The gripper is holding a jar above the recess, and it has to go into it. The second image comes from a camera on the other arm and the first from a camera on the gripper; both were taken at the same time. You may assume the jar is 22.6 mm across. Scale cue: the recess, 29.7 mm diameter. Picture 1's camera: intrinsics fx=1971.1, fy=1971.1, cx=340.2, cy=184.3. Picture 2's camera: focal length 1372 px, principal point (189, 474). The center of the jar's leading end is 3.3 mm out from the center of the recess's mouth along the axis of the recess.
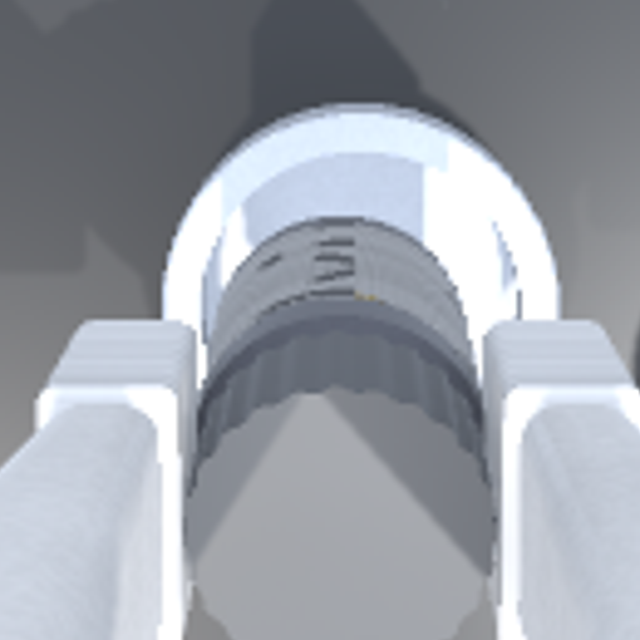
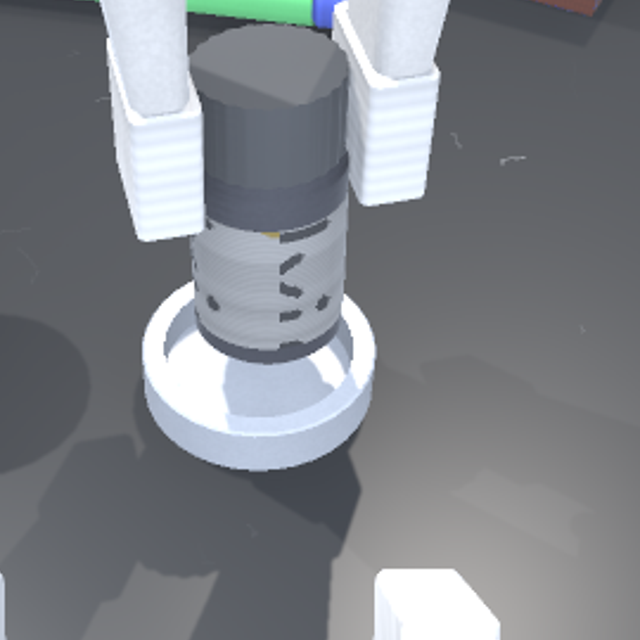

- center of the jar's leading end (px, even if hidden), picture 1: (341, 331)
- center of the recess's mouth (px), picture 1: (360, 311)
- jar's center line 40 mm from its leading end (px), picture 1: (340, 509)
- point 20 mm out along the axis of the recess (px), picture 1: (363, 365)
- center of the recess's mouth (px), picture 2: (258, 345)
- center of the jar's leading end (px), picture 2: (268, 324)
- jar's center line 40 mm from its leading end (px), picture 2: (267, 95)
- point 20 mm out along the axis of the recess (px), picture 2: (260, 249)
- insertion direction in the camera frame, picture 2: [0.03, 0.62, 0.79]
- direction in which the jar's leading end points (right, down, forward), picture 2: [0.04, 0.68, 0.73]
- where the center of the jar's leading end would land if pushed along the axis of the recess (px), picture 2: (268, 338)
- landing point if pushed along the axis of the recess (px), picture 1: (341, 322)
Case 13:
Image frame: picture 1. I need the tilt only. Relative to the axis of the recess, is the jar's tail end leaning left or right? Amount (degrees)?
0°
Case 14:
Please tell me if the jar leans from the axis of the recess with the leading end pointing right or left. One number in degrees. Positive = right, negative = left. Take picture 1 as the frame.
0
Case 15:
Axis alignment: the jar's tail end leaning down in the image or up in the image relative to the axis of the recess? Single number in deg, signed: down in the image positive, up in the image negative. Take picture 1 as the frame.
5
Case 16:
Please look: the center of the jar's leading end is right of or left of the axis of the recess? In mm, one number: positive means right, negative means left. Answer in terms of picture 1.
-2
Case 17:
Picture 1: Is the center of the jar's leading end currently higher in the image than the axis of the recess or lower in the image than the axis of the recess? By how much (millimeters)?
lower, 1 mm
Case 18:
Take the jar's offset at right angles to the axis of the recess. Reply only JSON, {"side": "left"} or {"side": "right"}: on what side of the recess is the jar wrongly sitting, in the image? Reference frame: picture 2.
{"side": "right"}
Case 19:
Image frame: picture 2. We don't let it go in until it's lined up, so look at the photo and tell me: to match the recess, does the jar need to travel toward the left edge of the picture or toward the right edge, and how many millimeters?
Toward the left edge, 1 mm
